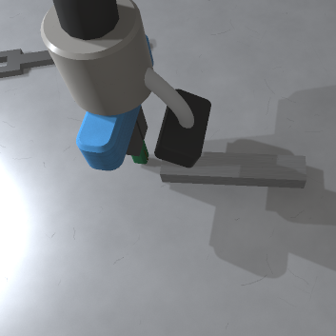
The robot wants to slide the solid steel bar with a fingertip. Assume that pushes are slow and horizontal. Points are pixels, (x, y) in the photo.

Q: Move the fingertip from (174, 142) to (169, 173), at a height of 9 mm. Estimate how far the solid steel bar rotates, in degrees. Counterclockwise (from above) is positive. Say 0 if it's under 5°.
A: 17

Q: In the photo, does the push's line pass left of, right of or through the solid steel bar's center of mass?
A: Left of it

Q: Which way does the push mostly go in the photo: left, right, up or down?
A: down
